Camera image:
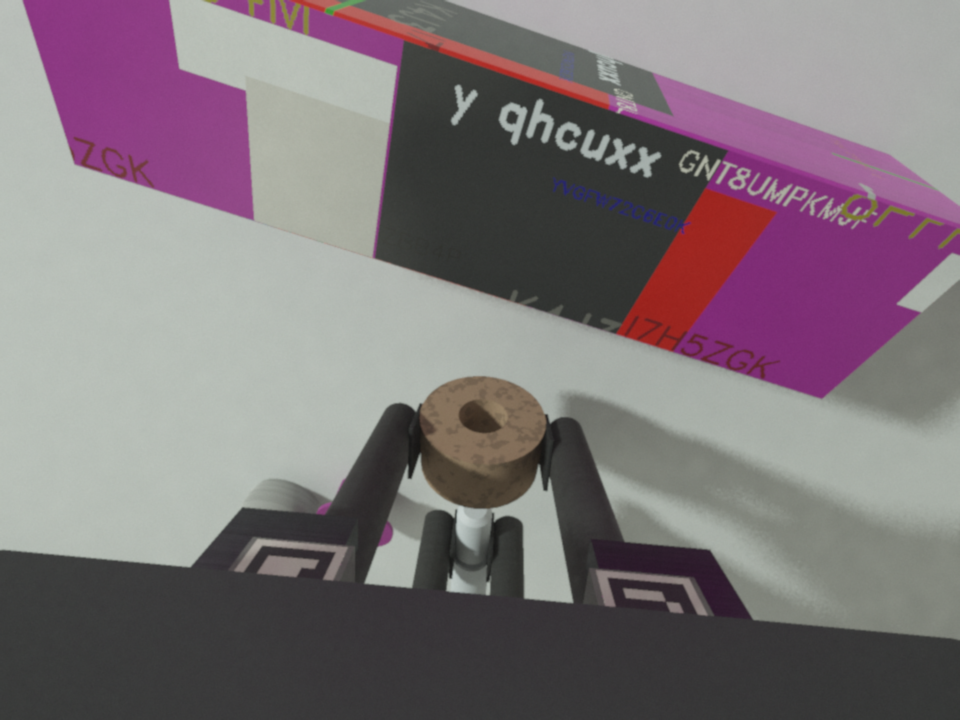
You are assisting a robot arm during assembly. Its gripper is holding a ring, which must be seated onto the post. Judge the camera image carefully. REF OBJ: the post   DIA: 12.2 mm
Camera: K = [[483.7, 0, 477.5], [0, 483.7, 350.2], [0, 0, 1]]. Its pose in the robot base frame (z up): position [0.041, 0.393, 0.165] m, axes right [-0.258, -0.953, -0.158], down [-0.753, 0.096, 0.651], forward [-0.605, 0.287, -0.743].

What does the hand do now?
Move the ring 2.1 mm nearer to the camera. Then slide it straight on.

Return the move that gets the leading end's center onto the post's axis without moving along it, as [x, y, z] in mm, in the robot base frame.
[0.2, -0.1, 2.1]

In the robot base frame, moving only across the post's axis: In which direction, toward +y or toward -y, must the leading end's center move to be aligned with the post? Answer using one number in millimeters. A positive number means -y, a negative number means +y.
0.1

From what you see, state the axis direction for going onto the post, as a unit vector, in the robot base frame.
[-0.95, 0.30, 0.10]

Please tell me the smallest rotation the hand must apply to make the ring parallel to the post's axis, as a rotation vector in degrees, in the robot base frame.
[0, 0, 0]

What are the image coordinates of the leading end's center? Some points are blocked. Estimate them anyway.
x=479, y=460

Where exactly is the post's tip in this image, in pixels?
x=475, y=509

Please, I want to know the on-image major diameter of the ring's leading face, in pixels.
117 px

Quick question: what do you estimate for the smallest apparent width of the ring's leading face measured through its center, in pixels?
89 px

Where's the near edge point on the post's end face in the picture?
x=474, y=519

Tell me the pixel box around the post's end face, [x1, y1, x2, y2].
[463, 499, 486, 519]

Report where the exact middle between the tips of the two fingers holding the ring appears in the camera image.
x=481, y=431

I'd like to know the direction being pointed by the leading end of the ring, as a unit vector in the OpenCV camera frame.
[-0.05, 0.81, 0.58]

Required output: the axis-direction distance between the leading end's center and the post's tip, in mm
22.6 mm

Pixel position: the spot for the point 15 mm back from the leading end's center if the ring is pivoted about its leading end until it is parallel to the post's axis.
x=482, y=426

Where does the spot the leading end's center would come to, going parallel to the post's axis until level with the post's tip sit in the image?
x=475, y=504
